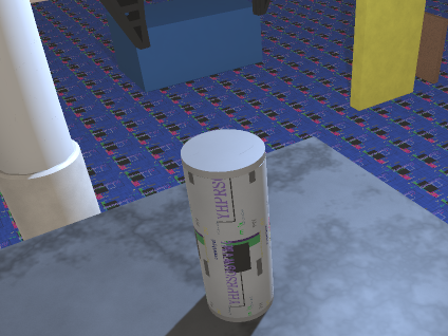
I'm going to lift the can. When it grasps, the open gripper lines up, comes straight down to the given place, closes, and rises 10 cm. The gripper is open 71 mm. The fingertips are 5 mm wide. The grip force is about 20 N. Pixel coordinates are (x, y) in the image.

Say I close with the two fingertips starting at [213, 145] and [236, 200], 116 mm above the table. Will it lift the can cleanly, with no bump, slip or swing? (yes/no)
yes
